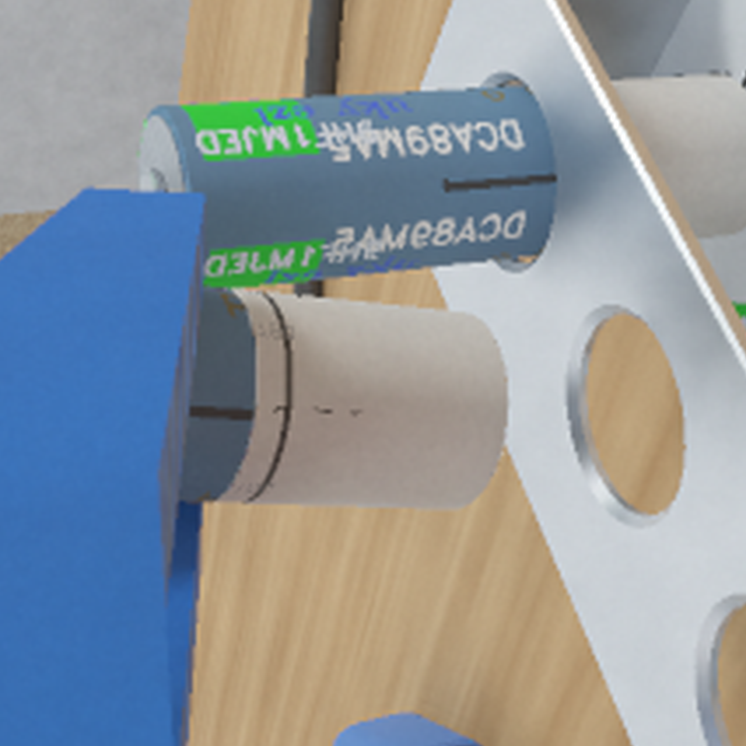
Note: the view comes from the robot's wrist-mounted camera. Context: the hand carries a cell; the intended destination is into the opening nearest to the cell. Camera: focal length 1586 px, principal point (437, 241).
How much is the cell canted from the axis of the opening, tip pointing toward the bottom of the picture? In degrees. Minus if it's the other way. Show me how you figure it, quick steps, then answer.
Tip at (458, 410)
20 mm back along its center line: (261, 397)
If it were straight, that would be at (254, 441)
The difference has a component of 41.9 px toward the top of the picture
At about 11.49 px/mm, that's 41.9 / 11.49 = 3.6 mm
Its tail end leans asin(3.6 / 20) = 10° that way, so its tip points toward the bottom of the picture
Final answer: +10

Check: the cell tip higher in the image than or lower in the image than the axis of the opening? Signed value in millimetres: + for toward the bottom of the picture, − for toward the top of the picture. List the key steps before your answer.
Tip at (458, 410), opening at (621, 415)
Gap along the axis ≈ 15.4 mm
Pushed straight in, it lands at (600, 388)
Its miss has a component of 29.9 px toward the top of the picture
Scale that way ≈ 10.46 px/mm
Offset = 29.9 / 10.46 = 2.9 mm
Final answer: -2.9

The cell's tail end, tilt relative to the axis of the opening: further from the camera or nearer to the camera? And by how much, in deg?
7° nearer

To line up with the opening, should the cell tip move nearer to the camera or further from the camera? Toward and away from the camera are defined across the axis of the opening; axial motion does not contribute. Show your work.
Tip at (458, 410), opening at (621, 415)
Gap along the axis ≈ 15.4 mm
Pushed straight in, it lands at (600, 388)
Its miss has a component of 16.3 px further from the camera
Scale that way ≈ 5.25 px/mm
Offset = 16.3 / 5.25 = 3.1 mm
Final answer: nearer

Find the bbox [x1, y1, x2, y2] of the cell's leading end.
[411, 312, 511, 509]

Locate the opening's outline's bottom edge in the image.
(638, 517)

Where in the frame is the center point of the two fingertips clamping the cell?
(149, 372)

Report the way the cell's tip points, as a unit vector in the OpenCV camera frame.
[0.86, 0.11, 0.49]
